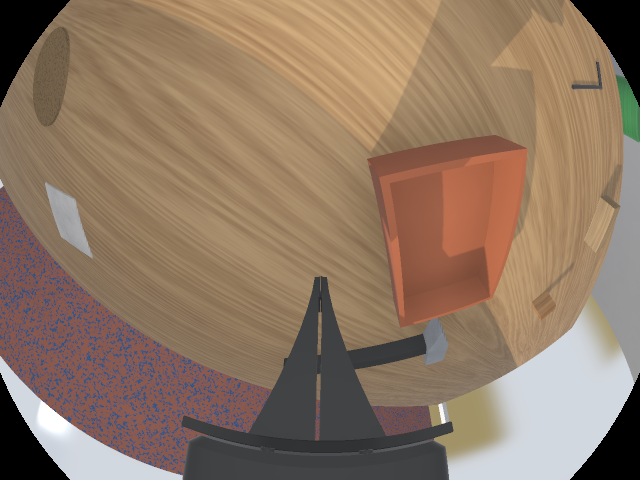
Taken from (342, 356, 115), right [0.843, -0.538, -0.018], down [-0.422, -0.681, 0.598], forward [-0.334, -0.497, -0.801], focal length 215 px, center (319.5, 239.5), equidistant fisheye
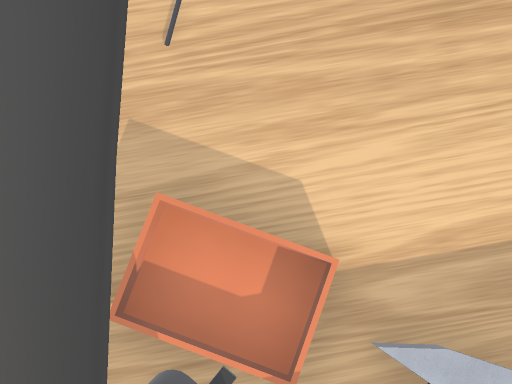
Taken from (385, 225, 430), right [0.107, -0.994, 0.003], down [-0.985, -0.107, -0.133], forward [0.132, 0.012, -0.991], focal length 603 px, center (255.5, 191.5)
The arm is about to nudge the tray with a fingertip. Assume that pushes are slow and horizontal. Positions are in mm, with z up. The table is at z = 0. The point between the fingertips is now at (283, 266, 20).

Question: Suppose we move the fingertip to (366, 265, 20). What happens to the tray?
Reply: It slides, and turns clockwise by about 25° (seen from above).

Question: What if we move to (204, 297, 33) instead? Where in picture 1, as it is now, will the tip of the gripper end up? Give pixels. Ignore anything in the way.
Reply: (208, 305)
